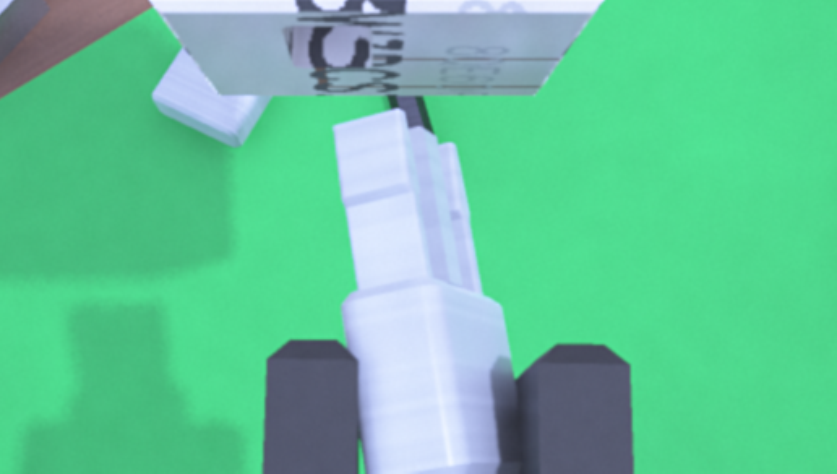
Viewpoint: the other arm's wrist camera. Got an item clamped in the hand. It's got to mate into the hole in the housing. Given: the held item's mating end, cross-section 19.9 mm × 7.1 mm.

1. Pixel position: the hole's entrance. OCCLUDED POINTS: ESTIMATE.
(330, 48)
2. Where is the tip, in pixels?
(397, 136)
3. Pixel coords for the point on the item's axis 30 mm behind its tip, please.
(446, 430)
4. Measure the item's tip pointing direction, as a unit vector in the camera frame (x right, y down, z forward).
[-0.15, -0.94, 0.31]
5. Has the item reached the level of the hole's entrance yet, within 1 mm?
No
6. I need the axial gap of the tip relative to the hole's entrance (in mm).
7.0 mm
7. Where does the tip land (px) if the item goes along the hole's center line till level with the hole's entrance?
(397, 69)
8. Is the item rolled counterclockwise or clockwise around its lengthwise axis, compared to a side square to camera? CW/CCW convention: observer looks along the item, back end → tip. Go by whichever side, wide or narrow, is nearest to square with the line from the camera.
Counterclockwise
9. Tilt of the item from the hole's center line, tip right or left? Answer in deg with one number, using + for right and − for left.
-9
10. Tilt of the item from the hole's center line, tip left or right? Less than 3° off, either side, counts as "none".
Left
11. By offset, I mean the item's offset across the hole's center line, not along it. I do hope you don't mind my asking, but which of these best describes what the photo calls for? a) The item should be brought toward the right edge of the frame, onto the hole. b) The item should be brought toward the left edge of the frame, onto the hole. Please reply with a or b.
b
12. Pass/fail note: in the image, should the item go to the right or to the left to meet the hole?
To the left
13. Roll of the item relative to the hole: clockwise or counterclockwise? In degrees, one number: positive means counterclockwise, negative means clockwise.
21
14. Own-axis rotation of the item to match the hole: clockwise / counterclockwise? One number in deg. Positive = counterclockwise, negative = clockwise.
-21
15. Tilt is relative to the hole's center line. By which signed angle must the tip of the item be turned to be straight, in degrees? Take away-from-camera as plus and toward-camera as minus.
-9°
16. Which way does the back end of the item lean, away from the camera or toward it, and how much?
Toward the camera, 9 degrees.
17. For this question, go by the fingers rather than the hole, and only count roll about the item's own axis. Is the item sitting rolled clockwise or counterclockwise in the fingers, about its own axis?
Counterclockwise
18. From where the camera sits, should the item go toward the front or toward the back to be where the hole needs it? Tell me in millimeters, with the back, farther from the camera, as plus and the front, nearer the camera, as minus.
-11.2 mm
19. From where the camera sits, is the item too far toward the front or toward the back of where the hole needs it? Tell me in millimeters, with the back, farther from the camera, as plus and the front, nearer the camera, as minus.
+11.2 mm
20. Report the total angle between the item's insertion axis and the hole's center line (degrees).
12°
